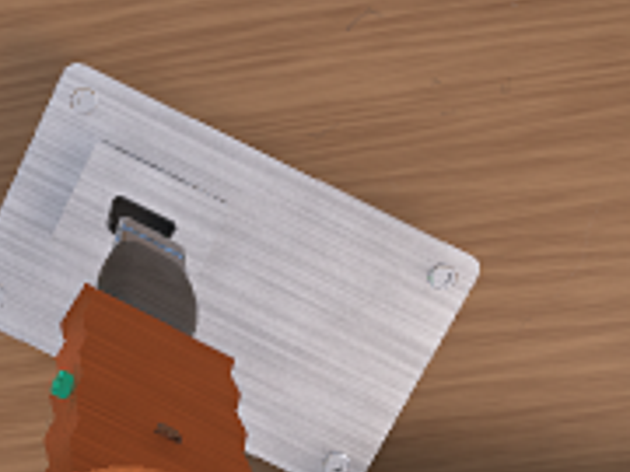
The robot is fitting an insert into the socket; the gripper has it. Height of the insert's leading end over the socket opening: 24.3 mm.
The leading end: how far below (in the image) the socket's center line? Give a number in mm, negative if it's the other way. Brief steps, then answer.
Leading end at (146, 244), socket at (139, 225)
Gap along the axis ≈ 24.3 mm
Pushed straight in, it lands at (153, 228)
Its miss has a component of 2.8 px down in the image
Scale that way ≈ 5.82 px/mm
Offset = 2.8 / 5.82 = 0.5 mm
Answer: 0.5

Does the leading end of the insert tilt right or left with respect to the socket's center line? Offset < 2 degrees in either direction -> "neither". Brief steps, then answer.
Leading end at (146, 244)
50 mm back along its center line: (150, 451)
If it were straight, that would be at (119, 303)
The difference has a component of 30.1 px right
At about 10.11 px/mm, that's 30.1 / 10.11 = 3.0 mm
Its tail end leans asin(3.0 / 50) = 3° that way, so its leading end points left
Answer: Left

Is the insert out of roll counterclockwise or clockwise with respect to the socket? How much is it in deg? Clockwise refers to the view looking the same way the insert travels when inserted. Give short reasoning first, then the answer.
Across its leading end, its midline runs from (116, 228) to (175, 259)
Matched to the socket, that would run from (115, 230) to (176, 257)
So it's rolled about 5° clockwise
Answer: 5 degrees clockwise

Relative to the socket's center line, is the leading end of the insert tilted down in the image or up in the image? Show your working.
Leading end at (146, 244)
50 mm back along its center line: (150, 451)
If it were straight, that would be at (119, 303)
The difference has a component of 154.0 px down in the image
At about 9.82 px/mm, that's 154.0 / 9.82 = 15.7 mm
Its tail end leans asin(15.7 / 50) = 18° that way, so its leading end points up in the image
Answer: Up
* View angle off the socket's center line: 6 degrees
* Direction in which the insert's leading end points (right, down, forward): [0.02, -0.48, 0.88]
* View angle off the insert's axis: 25 degrees
